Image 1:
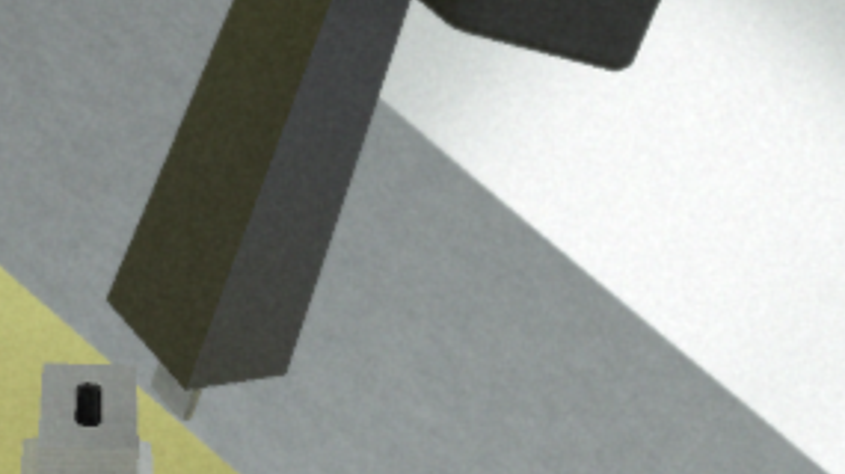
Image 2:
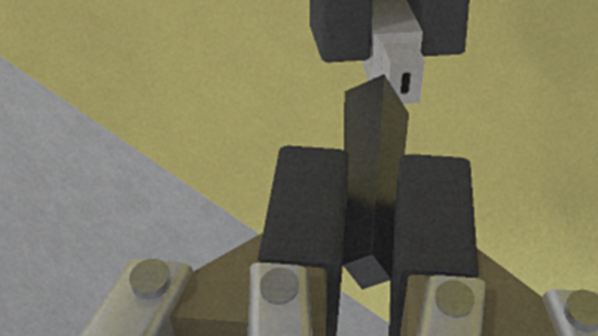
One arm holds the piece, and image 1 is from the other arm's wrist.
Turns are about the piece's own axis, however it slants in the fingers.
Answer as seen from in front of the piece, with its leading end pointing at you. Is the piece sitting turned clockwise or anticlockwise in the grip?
clockwise
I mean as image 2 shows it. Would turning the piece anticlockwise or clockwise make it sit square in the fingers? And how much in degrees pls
clockwise, 32°
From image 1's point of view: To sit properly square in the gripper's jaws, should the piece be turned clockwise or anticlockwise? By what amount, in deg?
clockwise, 32°
